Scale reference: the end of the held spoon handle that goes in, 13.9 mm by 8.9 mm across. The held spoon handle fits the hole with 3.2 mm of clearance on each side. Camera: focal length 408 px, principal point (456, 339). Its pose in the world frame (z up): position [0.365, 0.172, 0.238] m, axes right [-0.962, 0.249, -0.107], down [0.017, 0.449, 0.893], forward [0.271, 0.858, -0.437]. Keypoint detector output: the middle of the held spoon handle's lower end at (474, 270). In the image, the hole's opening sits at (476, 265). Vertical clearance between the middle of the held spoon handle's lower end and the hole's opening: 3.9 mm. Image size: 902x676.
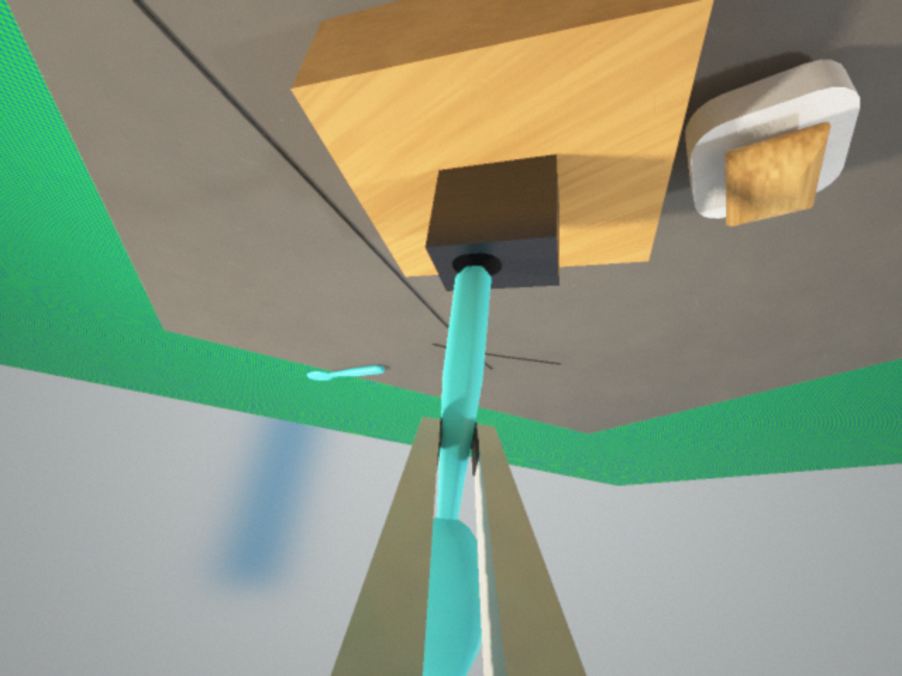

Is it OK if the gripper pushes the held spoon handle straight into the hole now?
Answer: Yes. It's lined up and straight, so push it straight in.
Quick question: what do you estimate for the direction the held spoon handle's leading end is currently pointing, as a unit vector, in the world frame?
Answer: [0.00, 0.00, -1.00]
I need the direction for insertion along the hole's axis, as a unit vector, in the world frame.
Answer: [0.00, 0.00, -1.00]
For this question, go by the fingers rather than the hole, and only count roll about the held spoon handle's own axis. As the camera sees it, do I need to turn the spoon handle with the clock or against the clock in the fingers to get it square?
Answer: with
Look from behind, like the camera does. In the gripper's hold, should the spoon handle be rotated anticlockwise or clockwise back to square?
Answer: It should be rotated clockwise by 21 degrees.
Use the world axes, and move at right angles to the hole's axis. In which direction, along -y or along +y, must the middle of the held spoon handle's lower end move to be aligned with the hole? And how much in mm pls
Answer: 2.1 mm +y
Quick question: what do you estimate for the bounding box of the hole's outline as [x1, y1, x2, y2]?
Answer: [452, 253, 502, 277]
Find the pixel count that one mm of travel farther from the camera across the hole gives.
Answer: 1.5
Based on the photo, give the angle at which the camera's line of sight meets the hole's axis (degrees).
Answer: 54
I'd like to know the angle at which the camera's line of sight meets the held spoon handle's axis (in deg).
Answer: 54
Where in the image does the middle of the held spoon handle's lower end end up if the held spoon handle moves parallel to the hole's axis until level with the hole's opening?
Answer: (475, 262)
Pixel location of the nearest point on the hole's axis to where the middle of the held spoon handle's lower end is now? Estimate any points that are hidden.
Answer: (476, 273)
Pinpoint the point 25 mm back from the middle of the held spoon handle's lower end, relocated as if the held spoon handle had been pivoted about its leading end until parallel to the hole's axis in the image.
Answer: (468, 326)
